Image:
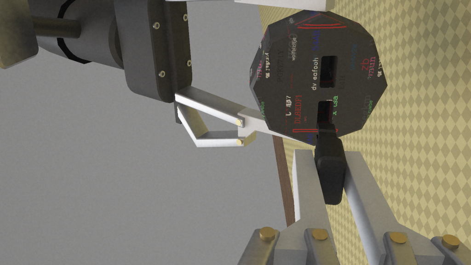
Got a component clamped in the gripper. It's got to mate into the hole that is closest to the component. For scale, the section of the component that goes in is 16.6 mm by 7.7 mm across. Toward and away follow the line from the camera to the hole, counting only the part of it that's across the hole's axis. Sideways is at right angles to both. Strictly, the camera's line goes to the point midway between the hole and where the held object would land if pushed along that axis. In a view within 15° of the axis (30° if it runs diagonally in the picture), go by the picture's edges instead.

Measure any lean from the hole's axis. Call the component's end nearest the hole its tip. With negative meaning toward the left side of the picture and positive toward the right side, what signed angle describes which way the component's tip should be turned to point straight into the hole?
-4°
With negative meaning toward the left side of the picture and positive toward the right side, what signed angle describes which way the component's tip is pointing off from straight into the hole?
+4°
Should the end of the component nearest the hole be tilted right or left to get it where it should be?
left
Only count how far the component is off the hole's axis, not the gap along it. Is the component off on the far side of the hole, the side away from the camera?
No
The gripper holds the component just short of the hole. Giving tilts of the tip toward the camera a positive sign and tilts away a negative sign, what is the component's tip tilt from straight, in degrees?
-7°
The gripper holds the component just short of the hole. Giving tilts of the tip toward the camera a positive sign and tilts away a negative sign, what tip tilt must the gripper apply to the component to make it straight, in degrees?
+7°
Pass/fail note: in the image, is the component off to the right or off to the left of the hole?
Off to the left
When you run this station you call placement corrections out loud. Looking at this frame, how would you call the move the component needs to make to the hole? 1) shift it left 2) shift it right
2
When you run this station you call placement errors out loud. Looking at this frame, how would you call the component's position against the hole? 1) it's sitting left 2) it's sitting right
1
